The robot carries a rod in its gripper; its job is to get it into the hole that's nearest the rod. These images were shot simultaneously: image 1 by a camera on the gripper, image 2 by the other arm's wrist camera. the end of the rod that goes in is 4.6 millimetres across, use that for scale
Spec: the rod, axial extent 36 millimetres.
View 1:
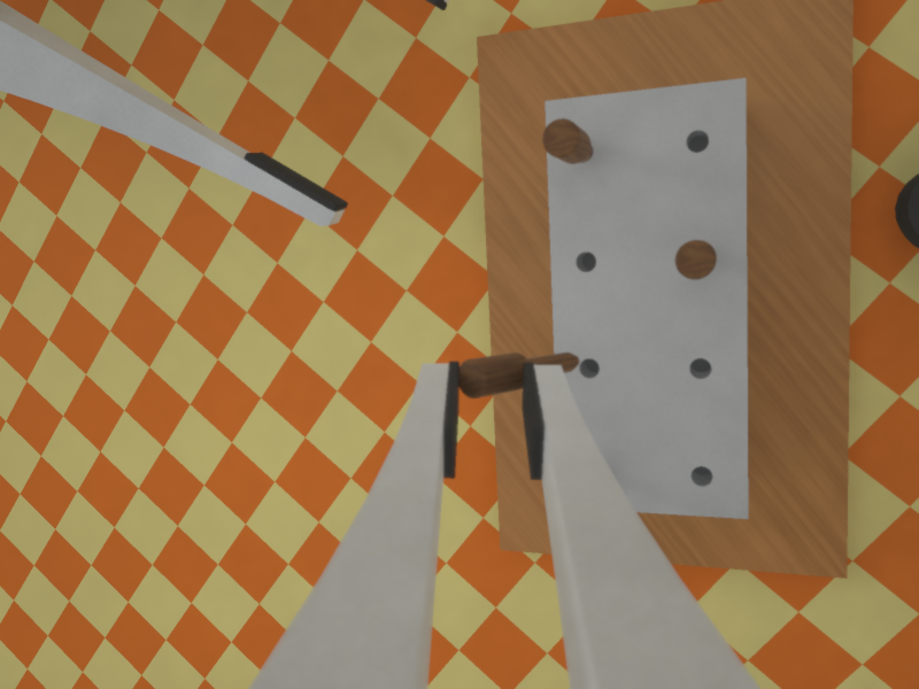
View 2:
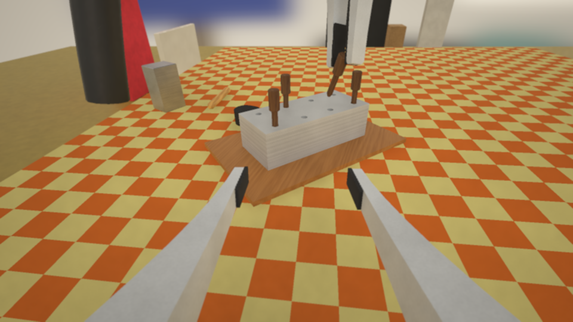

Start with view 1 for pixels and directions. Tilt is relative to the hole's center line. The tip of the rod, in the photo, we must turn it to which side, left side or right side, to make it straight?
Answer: left
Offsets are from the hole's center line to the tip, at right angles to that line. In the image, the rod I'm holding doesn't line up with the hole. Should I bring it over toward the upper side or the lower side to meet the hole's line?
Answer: lower
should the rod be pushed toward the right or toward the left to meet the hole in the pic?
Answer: toward the right
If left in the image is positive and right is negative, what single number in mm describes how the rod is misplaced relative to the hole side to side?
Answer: +1.4 mm
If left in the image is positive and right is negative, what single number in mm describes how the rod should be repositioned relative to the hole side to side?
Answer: -1.4 mm
